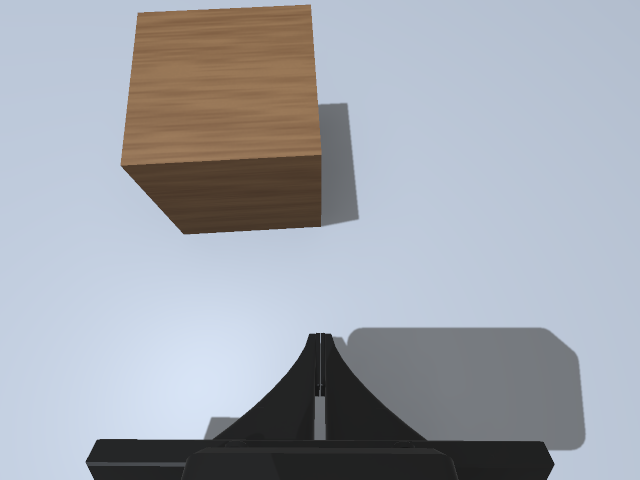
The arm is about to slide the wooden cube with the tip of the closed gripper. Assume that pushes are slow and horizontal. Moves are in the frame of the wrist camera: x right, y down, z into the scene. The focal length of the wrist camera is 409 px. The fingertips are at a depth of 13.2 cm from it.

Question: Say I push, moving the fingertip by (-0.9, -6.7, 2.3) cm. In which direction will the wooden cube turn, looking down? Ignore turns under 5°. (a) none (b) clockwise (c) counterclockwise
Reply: c

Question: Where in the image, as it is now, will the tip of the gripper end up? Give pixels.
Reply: (297, 147)

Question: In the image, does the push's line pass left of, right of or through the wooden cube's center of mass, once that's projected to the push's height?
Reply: Right of it
